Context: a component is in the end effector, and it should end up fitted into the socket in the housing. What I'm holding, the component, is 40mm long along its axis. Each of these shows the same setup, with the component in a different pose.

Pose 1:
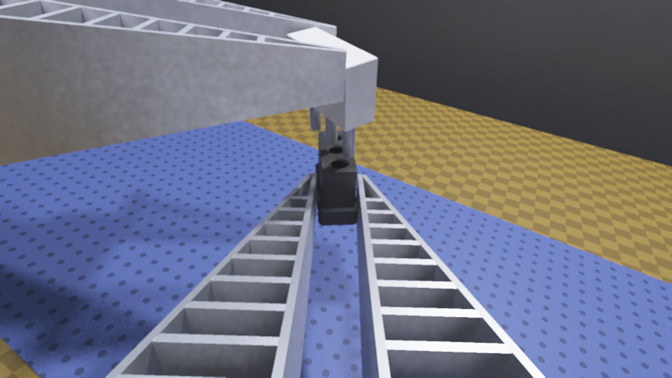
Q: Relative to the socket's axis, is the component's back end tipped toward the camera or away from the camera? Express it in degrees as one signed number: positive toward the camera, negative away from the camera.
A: 9
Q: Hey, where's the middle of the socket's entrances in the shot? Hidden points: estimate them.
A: (336, 149)
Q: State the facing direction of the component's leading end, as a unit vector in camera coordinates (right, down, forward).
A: [0.02, 0.74, 0.67]

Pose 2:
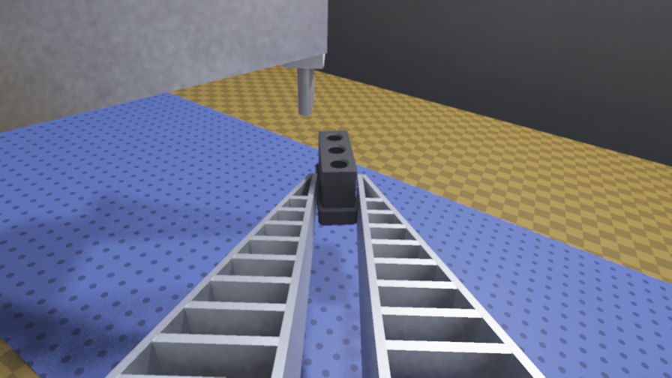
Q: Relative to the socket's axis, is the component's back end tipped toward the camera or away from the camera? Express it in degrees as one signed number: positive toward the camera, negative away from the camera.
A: -8
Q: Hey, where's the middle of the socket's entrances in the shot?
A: (336, 149)
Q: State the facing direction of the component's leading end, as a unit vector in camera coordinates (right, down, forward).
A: [-0.01, 0.90, 0.43]

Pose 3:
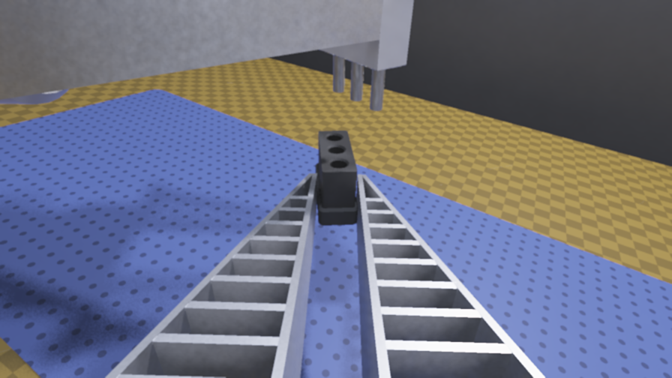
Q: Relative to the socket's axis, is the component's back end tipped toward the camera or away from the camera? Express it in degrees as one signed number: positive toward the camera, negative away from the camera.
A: 0
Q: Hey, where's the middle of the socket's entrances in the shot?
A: (336, 149)
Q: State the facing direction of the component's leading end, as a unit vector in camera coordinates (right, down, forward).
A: [-0.01, 0.83, 0.55]

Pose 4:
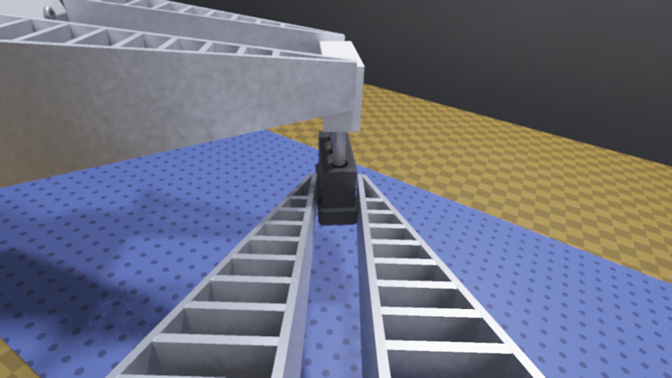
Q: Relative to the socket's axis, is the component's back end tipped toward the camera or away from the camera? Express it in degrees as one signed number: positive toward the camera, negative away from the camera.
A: 0
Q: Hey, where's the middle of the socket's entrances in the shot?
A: (336, 149)
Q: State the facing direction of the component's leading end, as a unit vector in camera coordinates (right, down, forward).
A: [-0.03, 0.83, 0.55]

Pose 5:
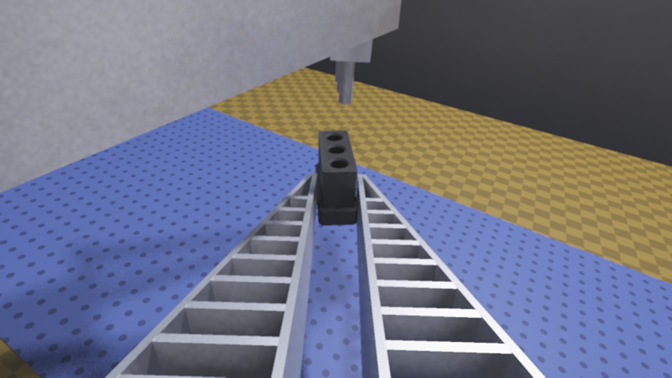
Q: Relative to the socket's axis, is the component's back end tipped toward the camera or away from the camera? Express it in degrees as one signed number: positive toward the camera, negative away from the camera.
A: 1
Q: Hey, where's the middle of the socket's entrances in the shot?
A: (336, 149)
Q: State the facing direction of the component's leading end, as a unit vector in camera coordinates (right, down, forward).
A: [-0.07, 0.82, 0.56]

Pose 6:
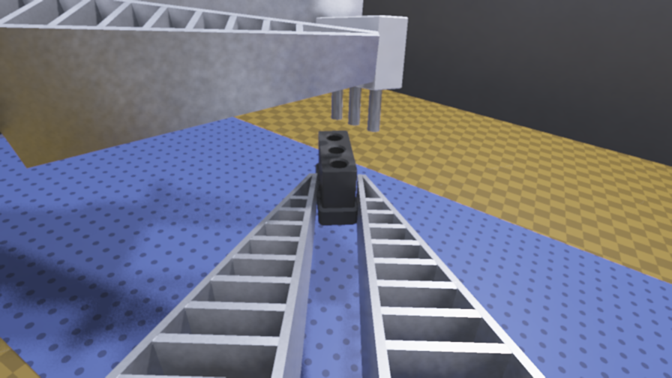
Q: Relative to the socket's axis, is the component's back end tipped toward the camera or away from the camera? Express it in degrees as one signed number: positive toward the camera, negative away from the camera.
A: -10
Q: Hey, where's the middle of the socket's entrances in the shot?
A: (336, 149)
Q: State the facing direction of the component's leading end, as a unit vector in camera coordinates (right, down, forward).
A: [-0.02, 0.92, 0.40]

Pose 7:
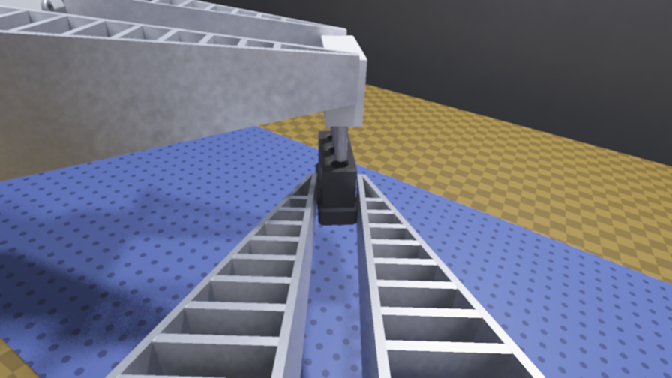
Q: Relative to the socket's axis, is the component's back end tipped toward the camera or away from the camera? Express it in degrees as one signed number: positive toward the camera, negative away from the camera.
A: 0
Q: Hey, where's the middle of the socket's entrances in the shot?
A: (336, 149)
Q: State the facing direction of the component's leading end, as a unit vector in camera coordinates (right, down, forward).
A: [-0.03, 0.83, 0.55]
